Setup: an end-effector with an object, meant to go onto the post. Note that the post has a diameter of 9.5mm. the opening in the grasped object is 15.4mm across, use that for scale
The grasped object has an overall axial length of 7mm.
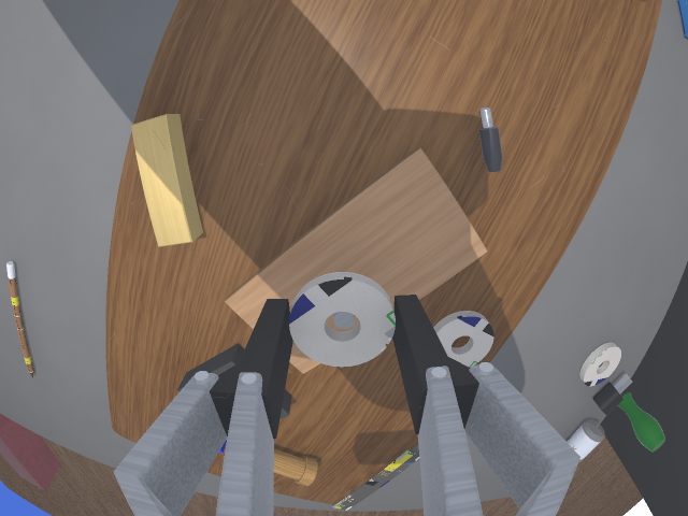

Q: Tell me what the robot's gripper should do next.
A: It's lined up and straight, so guide it straight on.
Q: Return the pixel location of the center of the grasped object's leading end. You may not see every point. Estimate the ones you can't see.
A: (342, 317)
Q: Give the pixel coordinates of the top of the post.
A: (344, 320)
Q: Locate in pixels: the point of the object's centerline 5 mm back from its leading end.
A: (342, 324)
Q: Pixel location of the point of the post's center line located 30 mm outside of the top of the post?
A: (345, 365)
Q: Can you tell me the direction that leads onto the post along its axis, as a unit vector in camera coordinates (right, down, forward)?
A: [-0.02, -0.39, 0.92]
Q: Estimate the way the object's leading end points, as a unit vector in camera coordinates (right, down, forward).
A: [-0.02, -0.39, 0.92]
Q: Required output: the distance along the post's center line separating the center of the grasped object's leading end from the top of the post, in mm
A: 0.2 mm
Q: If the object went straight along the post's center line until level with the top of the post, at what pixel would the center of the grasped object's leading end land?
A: (342, 317)
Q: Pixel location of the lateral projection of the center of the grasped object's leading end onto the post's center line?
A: (344, 320)
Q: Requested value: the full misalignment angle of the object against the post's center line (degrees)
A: 0°
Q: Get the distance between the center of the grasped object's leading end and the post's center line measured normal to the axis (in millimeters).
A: 1.8 mm
